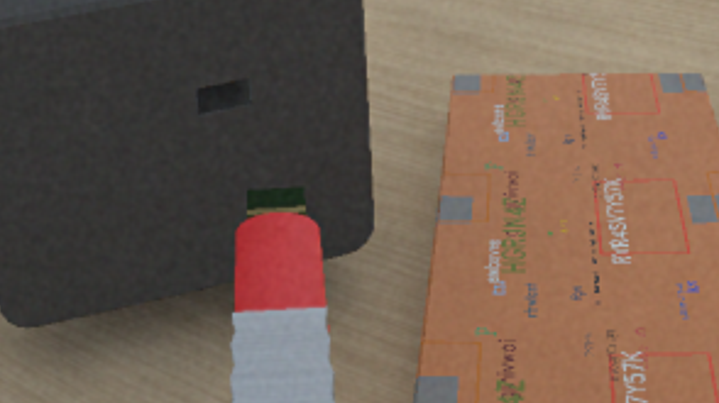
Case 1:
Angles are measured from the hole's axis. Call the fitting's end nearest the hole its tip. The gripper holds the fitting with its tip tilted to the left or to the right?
The tip is tilted to the right.

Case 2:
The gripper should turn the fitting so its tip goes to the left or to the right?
So the tip goes to the left.

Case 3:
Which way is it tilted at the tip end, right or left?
right

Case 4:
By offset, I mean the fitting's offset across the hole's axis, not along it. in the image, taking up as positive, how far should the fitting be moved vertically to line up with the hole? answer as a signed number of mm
+5.1 mm

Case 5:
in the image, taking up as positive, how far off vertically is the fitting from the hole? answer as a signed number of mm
-5.1 mm

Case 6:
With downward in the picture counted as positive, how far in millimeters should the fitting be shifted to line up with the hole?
-5.1 mm
